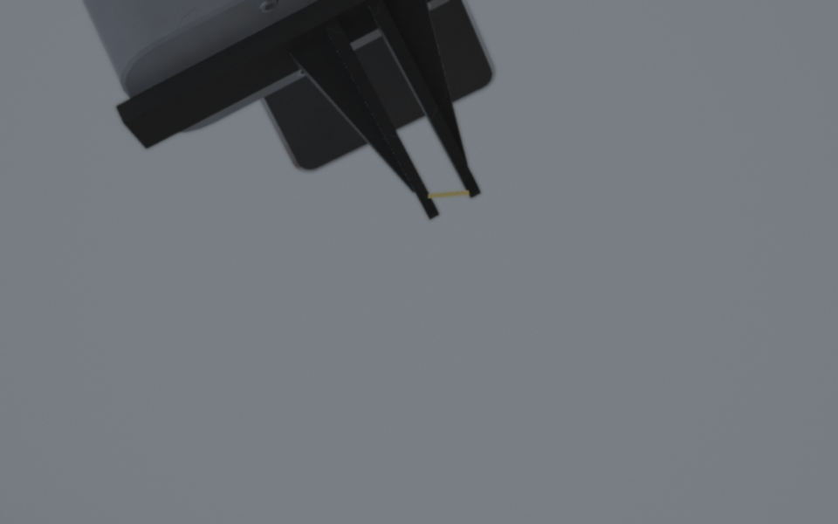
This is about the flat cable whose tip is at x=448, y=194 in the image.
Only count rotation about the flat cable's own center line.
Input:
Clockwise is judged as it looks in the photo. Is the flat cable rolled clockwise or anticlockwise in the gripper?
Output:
Clockwise
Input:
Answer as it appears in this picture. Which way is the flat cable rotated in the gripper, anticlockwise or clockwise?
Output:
Clockwise
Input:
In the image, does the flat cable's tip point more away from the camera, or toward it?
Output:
Toward
